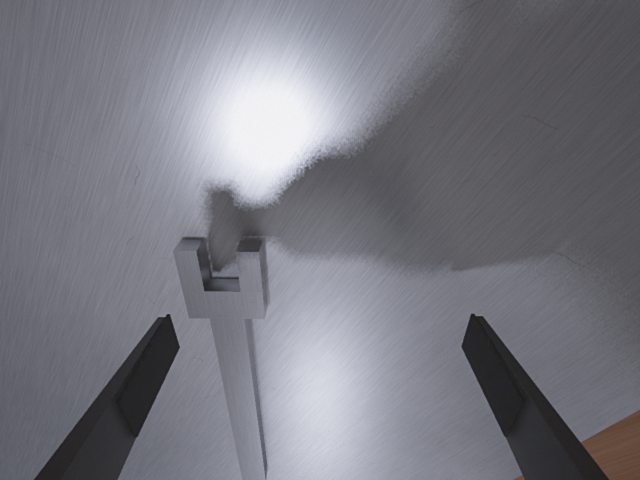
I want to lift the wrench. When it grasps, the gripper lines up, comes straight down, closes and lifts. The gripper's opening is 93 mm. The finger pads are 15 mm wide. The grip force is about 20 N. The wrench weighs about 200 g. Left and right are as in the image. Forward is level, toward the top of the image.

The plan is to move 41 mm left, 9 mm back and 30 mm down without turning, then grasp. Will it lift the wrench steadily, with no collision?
Yes.
